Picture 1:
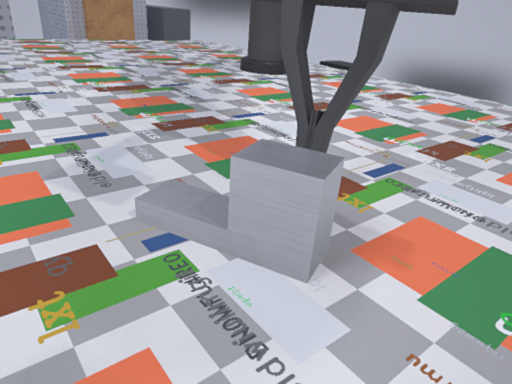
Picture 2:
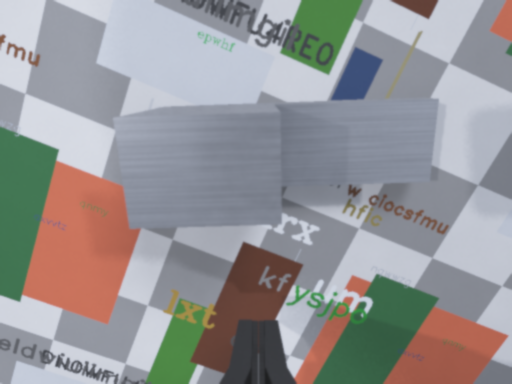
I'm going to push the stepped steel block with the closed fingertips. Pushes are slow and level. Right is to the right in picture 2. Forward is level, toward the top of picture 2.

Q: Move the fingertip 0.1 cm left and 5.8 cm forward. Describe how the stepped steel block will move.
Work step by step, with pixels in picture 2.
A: The push goes from [258, 333] to [256, 182].
In picture 2, it goes mostly up.
The center of mass is at [253, 151].
The push's line passes through the center of mass.
Pushing up, through the center of mass, slides it with almost no turn.
Answer: It slides along with almost no turn.
